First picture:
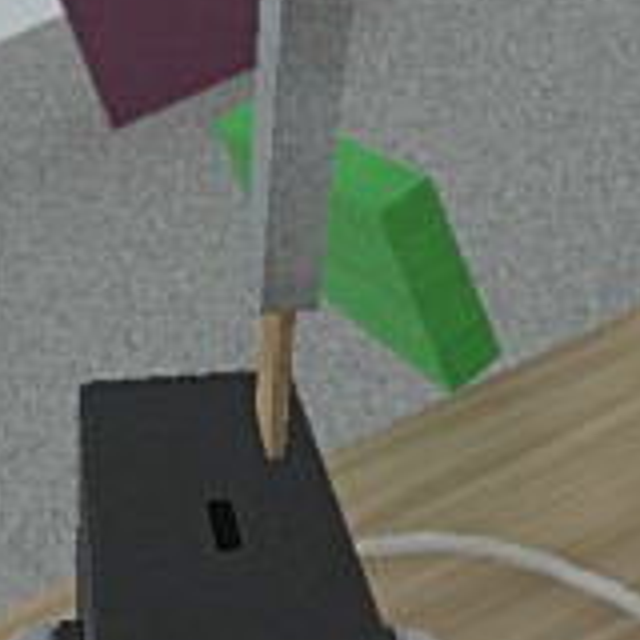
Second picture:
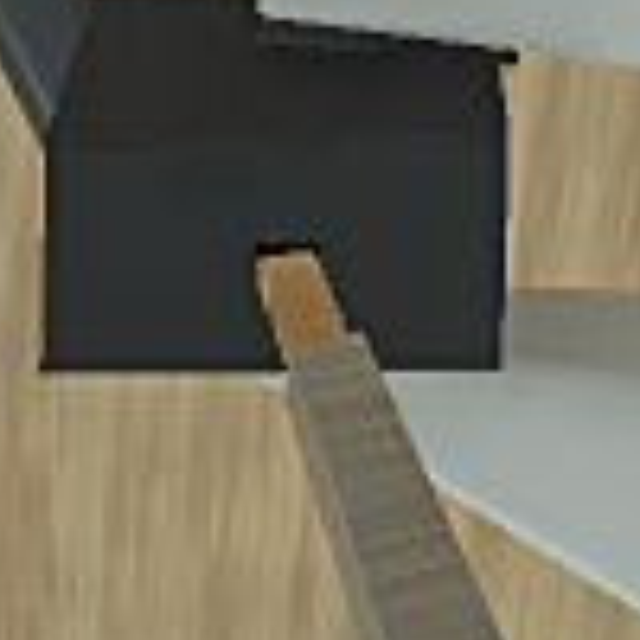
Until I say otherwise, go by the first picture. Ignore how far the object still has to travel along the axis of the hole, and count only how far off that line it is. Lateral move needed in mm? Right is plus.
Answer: -3.8 mm

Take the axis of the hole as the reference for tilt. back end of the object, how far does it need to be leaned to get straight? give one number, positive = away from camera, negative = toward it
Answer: +15°

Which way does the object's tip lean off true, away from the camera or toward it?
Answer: Away

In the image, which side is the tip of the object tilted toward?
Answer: Left
